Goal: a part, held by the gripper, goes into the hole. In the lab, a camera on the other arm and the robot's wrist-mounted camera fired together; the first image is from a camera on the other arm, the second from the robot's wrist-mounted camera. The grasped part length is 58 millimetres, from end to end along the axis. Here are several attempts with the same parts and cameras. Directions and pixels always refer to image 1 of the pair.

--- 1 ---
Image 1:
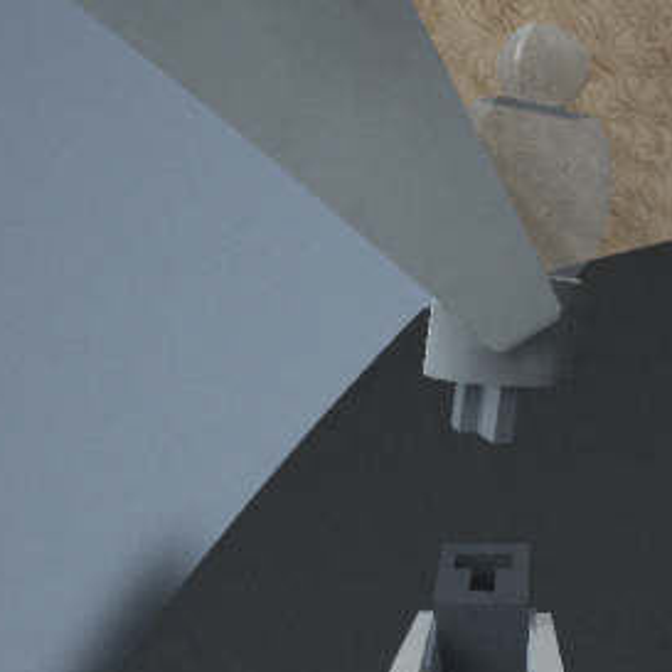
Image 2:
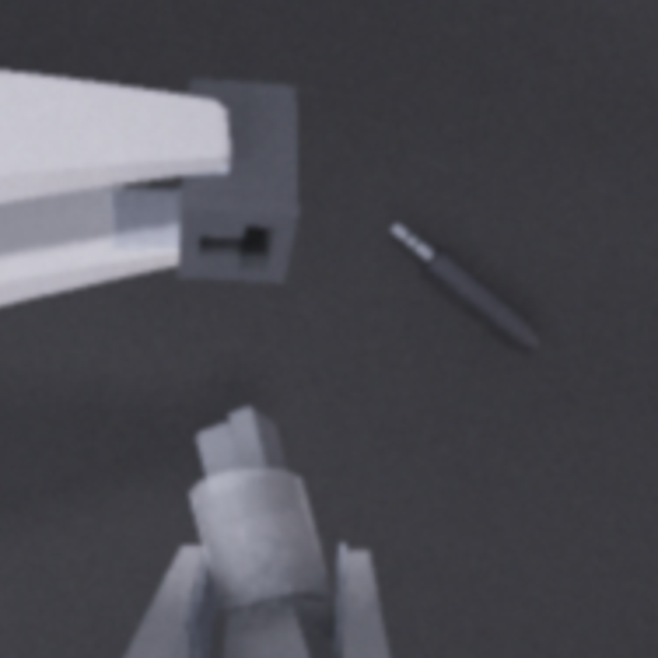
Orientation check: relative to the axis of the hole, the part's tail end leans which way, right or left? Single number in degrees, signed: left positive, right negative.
-9
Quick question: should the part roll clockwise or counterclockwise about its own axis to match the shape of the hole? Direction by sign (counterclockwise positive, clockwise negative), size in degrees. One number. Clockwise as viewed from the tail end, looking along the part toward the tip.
-28
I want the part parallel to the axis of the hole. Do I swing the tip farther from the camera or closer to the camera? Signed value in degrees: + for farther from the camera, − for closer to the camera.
14
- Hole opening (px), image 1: [483, 571]

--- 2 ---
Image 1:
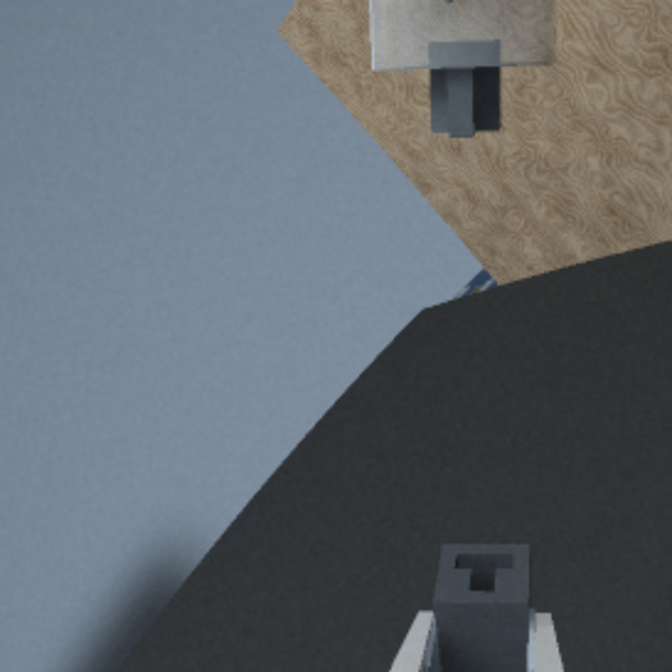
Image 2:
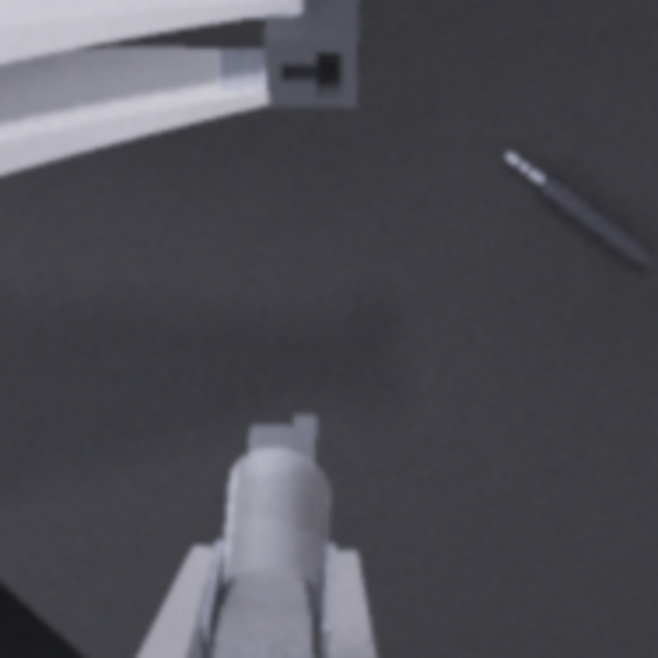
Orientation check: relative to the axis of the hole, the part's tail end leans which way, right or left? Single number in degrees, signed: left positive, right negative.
0
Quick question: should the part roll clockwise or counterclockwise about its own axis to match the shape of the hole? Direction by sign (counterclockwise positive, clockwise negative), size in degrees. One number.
0
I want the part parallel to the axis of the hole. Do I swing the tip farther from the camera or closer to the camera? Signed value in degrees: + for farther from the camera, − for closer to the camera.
0
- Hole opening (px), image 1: [483, 571]

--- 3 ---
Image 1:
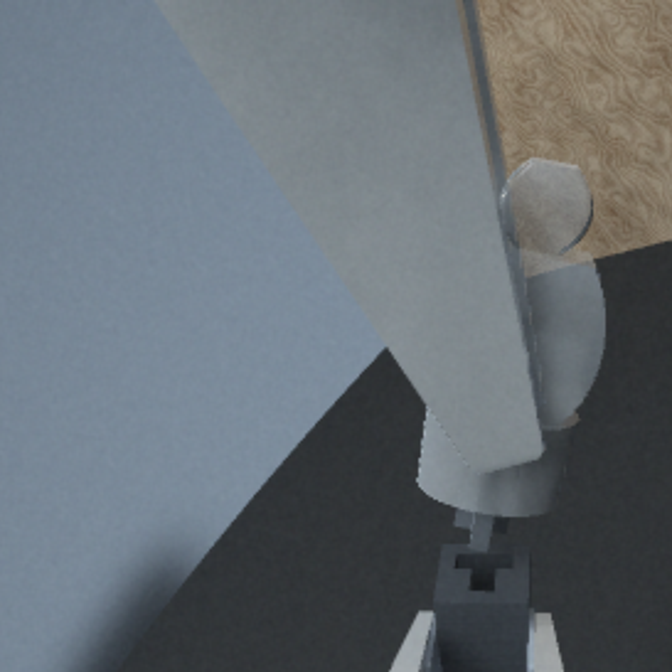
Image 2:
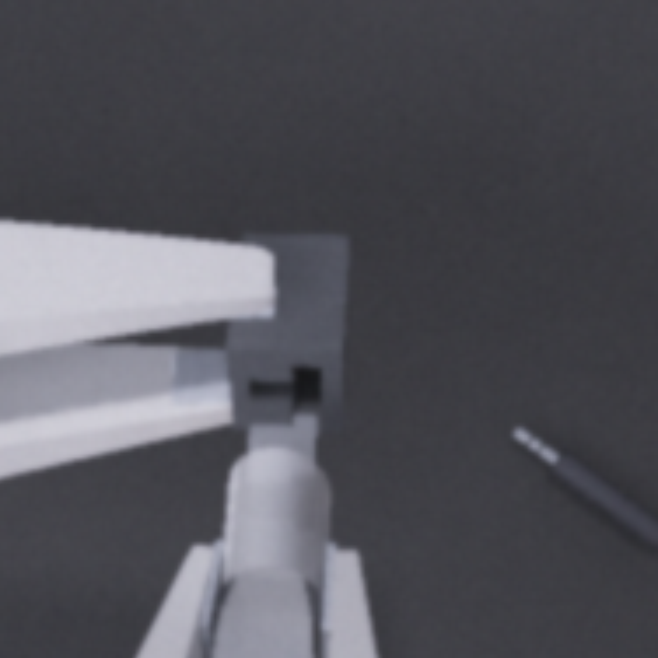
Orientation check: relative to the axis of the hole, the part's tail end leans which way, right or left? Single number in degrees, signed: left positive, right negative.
-11
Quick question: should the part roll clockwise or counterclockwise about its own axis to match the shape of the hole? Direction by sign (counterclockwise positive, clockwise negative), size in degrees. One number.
0
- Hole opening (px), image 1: [483, 571]

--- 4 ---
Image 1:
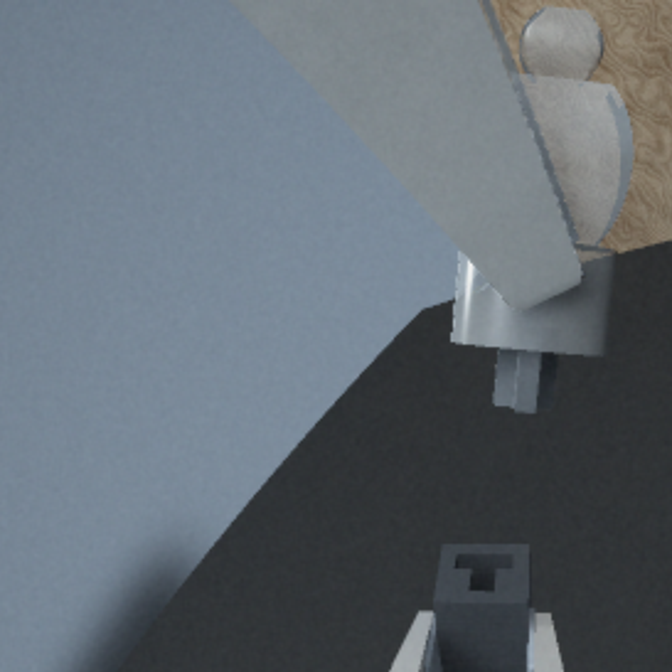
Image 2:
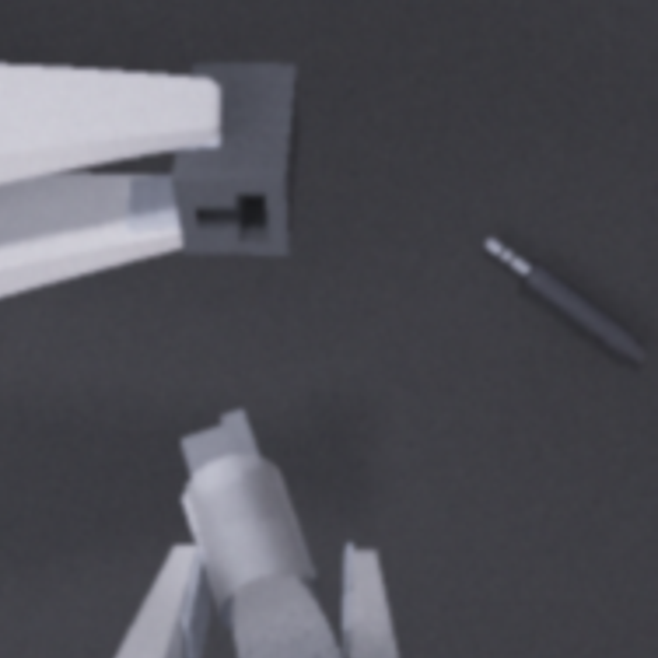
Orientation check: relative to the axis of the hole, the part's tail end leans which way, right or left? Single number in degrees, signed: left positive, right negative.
-7
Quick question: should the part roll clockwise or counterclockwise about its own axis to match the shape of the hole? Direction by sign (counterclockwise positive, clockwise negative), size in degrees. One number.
-3
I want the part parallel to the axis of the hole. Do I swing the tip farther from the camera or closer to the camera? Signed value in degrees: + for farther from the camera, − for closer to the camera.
20
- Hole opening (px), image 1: [483, 571]
